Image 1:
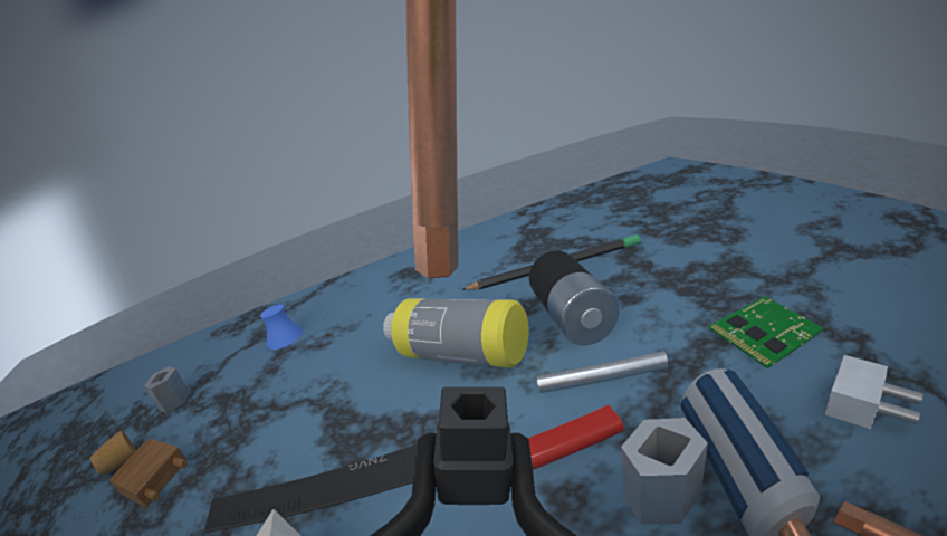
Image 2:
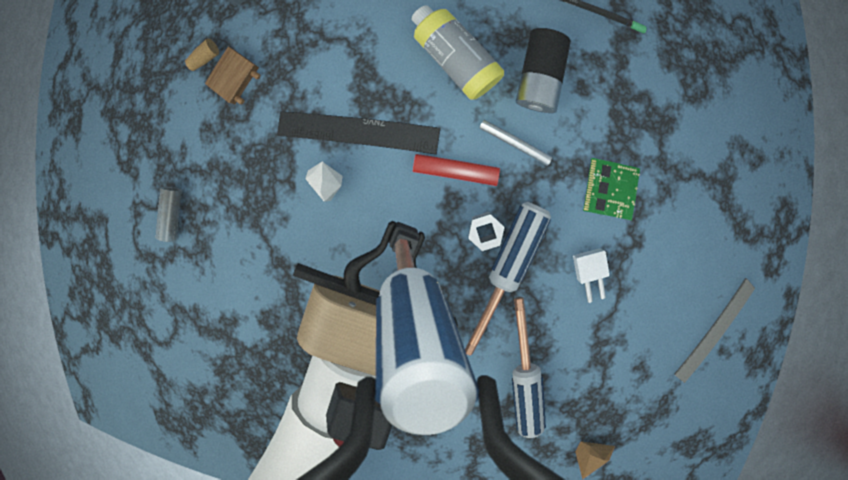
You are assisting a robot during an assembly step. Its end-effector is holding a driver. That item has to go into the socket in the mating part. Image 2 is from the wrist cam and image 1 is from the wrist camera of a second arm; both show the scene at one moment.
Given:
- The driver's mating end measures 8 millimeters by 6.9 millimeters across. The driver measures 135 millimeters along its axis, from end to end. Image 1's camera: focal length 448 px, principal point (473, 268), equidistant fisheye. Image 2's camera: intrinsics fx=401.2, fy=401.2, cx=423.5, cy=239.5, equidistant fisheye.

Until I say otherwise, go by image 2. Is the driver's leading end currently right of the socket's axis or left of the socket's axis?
left

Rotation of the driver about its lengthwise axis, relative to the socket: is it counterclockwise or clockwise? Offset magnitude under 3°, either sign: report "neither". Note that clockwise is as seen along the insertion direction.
counterclockwise

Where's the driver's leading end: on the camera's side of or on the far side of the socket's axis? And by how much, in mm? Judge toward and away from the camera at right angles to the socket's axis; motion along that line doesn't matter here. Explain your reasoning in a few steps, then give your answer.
Image 2: leading end at (402, 245), socket at (405, 246)
Image 1: leading end at (437, 270), socket at (473, 405)
Let g be the gap along the axis, d the offset away from image 2's camera, and s the offset to the right in image 2
s ≈ -1.8 mm
In image 2 it looks -1.0 mm out along the axis: 0.31 g + 0.95 d + 0.01 s = -1.0
In image 1 it looks 24.4 mm out along the axis: 0.73 g - 0.58 d + 0.36 s = 24.4
Solving: g = 26.6 mm, d = -9.7 mm
=> camera's side, 9.7 mm
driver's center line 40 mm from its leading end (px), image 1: (431, 45)
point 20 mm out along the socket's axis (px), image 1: (473, 322)
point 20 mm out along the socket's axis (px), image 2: (407, 256)
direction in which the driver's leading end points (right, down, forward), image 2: [-0.10, -0.29, 0.95]
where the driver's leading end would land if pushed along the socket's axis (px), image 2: (399, 231)
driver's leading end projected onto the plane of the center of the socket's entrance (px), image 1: (442, 381)
